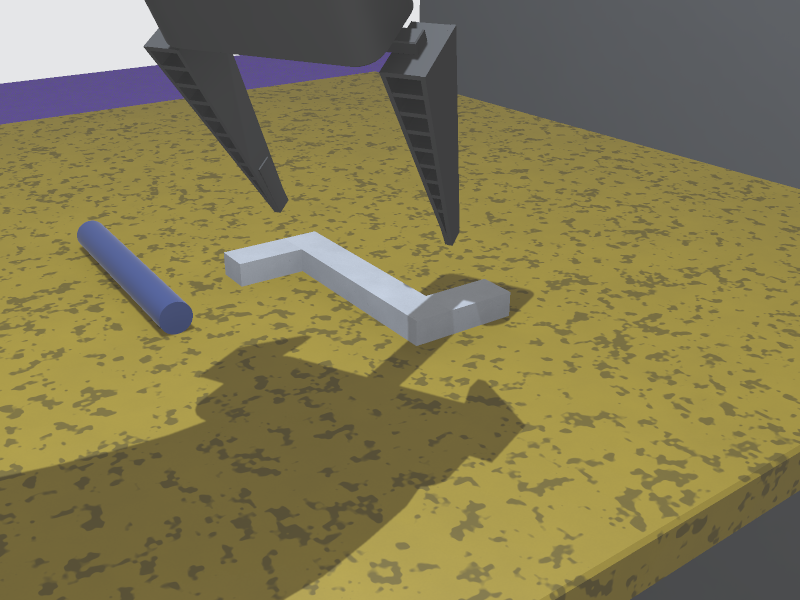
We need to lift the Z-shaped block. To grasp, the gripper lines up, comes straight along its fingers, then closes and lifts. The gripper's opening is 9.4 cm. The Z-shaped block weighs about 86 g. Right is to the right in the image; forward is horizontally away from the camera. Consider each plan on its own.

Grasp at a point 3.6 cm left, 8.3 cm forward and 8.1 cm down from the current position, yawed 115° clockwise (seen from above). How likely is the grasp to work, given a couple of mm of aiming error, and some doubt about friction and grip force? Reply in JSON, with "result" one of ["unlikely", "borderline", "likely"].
{"result": "borderline"}

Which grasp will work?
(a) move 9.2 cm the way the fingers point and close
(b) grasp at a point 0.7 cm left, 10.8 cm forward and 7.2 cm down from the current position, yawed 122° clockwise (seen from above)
(b)

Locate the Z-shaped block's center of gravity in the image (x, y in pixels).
(360, 282)

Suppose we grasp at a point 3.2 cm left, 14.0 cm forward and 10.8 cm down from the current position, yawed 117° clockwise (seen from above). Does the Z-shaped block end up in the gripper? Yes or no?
No

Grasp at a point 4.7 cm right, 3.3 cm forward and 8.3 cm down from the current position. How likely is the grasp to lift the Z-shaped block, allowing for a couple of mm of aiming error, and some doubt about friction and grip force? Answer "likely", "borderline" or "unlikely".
unlikely

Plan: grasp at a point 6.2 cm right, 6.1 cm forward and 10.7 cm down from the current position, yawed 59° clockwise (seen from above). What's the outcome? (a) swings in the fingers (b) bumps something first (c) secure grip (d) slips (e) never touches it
b
